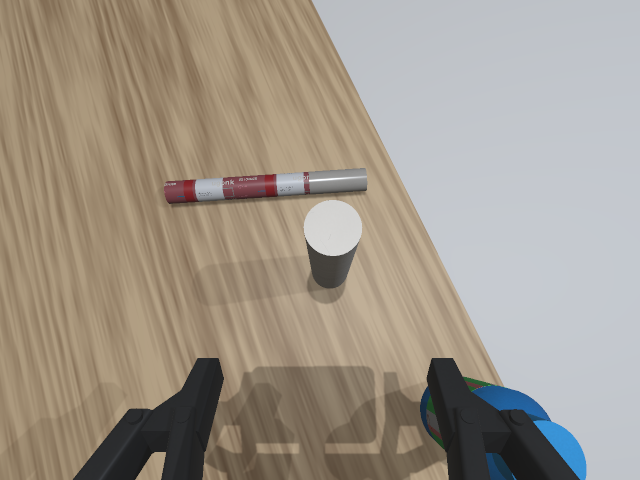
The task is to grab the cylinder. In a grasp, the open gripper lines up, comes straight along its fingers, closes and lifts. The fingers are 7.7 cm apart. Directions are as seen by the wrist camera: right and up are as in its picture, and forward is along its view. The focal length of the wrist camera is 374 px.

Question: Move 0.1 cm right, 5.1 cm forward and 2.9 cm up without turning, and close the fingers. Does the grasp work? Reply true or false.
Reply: false

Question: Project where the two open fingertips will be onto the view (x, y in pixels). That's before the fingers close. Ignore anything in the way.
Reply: (250, 277) and (401, 277)

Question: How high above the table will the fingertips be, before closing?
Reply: 6.6 cm

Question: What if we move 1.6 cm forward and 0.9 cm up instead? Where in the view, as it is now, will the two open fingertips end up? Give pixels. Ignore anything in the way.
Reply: (231, 335) and (417, 335)

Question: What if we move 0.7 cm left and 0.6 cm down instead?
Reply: (204, 384) and (411, 385)

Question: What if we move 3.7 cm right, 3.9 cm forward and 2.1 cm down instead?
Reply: (320, 385) and (483, 386)

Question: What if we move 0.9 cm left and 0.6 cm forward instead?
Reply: (201, 364) and (399, 364)
